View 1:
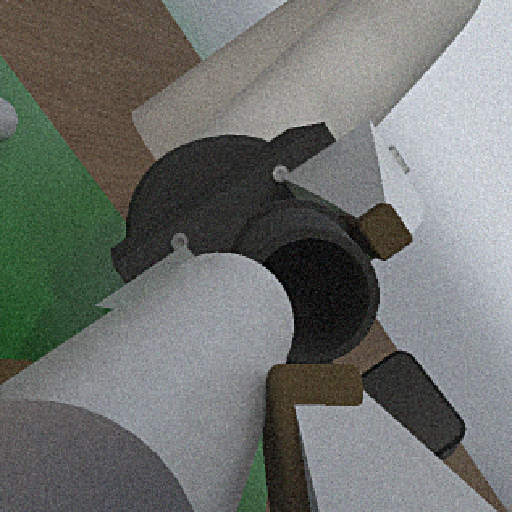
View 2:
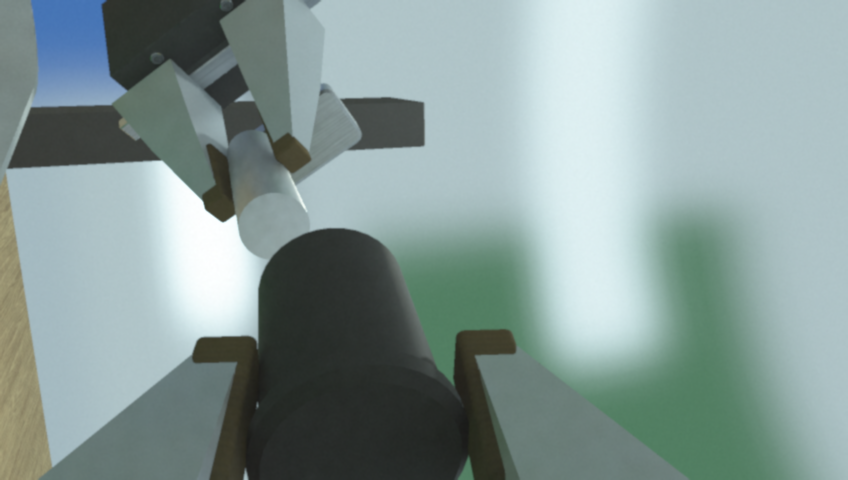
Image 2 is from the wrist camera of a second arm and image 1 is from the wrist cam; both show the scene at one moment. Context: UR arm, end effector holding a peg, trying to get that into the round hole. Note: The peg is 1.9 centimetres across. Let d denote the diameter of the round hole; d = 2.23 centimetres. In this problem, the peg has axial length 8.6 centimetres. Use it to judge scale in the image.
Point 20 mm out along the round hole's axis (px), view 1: (321, 318)
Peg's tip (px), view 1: (221, 324)
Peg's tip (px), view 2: (274, 226)
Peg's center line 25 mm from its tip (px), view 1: (193, 360)

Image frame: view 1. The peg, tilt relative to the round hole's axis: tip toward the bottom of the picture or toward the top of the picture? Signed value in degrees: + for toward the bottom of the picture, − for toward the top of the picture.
3
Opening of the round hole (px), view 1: (310, 296)
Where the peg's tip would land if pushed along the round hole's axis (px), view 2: (281, 372)
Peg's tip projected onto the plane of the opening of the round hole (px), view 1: (217, 253)

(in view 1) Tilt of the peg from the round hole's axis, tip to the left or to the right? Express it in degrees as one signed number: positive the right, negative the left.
7

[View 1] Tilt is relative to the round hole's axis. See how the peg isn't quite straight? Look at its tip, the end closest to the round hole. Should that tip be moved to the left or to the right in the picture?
Left

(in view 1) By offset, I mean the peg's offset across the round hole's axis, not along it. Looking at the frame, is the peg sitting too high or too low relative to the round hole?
Too high

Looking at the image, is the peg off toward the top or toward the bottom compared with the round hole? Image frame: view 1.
It's off toward the top of the image.
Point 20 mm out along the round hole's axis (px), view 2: (323, 242)
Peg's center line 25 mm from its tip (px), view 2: (266, 200)
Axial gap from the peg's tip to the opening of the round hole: 64.2 mm
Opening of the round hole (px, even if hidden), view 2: (332, 291)

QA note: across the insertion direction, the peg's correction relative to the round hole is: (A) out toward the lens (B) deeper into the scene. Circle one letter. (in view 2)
A

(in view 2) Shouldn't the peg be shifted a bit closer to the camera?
Yes

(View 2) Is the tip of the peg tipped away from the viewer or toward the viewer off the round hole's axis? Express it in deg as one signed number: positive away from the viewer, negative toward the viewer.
-6

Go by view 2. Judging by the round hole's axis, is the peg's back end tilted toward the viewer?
No
